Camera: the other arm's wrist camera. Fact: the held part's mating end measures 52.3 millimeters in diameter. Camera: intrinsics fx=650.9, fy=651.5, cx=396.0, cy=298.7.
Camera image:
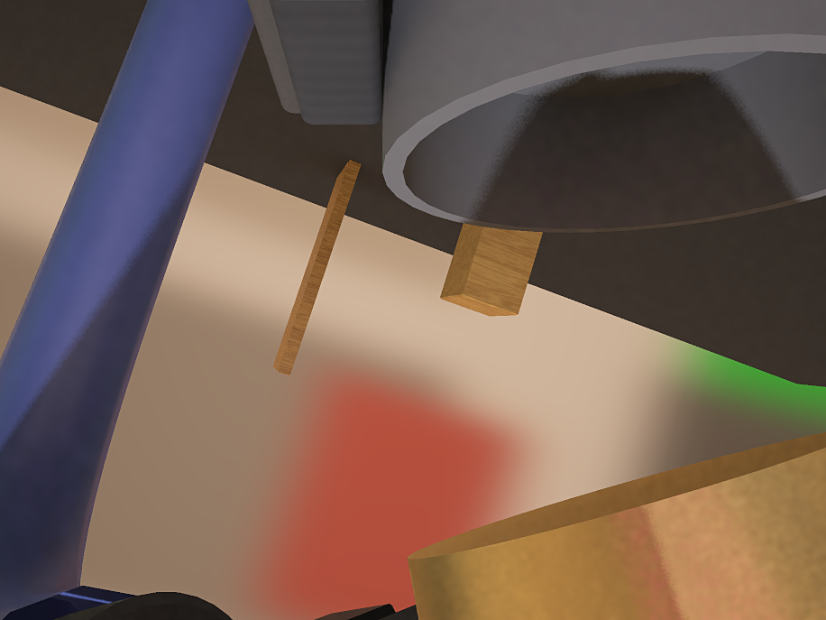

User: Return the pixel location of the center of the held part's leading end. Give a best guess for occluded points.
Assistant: (616, 494)

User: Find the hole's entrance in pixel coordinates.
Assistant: (636, 171)

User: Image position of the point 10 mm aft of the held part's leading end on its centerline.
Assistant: (649, 581)

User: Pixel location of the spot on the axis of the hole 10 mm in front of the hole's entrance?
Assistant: (641, 253)

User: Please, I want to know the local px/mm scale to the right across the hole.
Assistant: 9.0

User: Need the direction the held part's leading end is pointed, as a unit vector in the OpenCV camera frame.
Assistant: [-0.27, -0.91, 0.31]

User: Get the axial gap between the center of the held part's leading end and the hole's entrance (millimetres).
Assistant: 38.2 mm

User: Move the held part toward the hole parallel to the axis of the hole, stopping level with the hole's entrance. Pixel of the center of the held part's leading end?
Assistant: (602, 186)

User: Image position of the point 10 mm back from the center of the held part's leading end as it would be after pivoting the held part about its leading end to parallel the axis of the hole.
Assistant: (620, 582)

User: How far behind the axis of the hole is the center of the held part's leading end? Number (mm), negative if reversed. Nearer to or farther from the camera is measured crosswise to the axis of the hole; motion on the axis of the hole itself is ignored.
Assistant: 4.5

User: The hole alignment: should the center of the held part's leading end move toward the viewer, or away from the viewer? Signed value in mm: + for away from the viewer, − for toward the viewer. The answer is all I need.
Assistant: -4.5

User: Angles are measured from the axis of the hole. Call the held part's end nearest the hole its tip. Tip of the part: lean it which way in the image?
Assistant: Right

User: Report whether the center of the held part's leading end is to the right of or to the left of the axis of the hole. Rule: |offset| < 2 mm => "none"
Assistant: left

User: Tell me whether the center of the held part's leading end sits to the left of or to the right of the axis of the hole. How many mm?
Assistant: left, 4.0 mm

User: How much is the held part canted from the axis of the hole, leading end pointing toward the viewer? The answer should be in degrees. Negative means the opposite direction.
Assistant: -5

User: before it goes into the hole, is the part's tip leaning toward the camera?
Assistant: no
